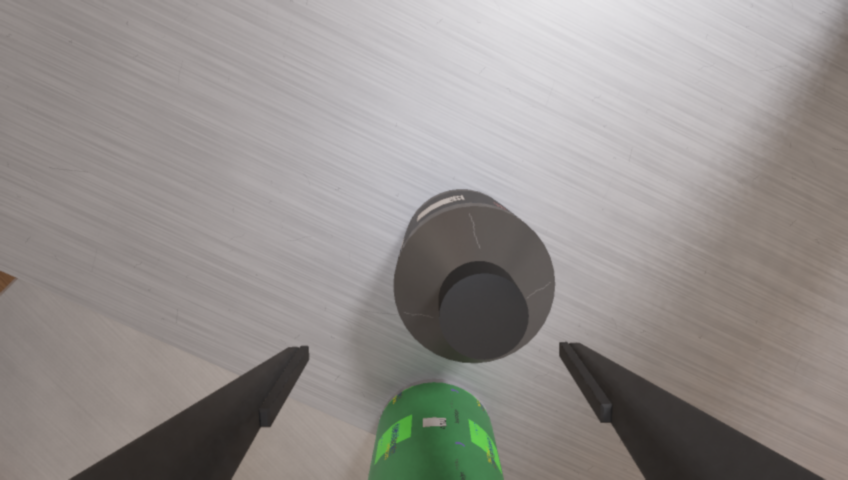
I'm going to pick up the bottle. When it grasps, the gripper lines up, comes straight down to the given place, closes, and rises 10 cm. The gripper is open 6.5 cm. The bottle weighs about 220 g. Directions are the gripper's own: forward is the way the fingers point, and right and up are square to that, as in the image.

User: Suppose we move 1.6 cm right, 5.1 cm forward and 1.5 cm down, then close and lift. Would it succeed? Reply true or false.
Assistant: false

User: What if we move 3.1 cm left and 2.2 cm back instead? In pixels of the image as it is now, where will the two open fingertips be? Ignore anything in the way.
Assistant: (151, 389) and (442, 385)

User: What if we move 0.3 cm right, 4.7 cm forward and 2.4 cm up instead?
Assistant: (343, 235) and (535, 232)
